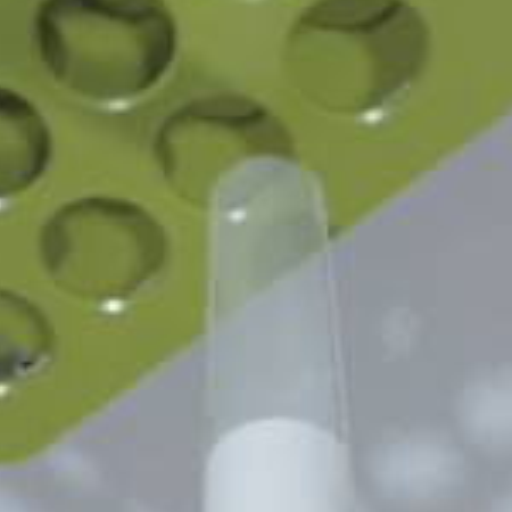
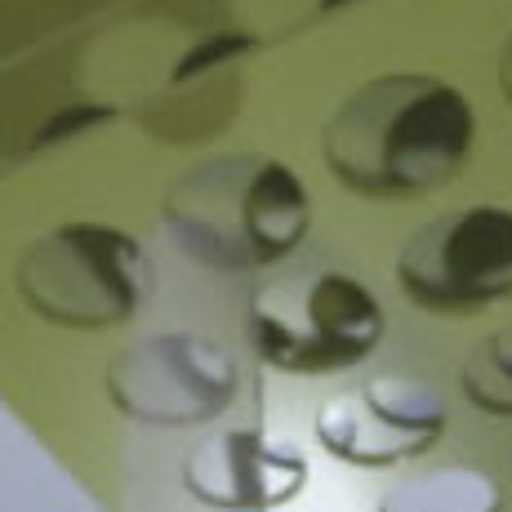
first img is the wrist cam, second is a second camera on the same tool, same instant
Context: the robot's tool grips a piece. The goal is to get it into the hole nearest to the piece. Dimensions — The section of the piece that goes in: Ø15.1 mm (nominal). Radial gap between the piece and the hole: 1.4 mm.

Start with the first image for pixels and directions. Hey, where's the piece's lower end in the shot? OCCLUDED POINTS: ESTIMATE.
(266, 201)
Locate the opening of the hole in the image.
(224, 159)
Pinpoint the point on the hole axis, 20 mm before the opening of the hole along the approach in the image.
(224, 237)
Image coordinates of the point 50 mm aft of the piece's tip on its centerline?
(276, 448)
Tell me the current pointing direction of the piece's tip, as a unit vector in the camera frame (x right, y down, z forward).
[0.00, -0.57, 0.82]
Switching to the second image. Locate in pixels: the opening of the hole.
(237, 212)
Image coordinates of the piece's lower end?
(196, 257)
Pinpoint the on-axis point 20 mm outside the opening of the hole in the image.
(240, 316)
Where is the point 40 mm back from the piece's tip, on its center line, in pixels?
(197, 498)
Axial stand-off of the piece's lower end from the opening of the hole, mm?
10.7 mm
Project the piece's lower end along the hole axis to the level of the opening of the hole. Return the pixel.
(196, 203)
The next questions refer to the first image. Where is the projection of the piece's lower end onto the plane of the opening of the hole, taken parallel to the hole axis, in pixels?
(265, 161)
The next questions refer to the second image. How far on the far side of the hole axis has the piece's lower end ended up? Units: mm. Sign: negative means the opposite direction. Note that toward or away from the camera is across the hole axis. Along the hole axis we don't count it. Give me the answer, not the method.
-1.7
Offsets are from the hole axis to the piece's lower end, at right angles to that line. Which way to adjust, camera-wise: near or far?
Far.
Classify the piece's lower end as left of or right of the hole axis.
left
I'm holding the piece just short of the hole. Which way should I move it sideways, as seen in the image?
Right.
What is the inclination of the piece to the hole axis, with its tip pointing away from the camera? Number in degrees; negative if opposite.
0
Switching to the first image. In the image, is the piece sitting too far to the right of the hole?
Yes
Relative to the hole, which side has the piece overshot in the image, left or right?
Right
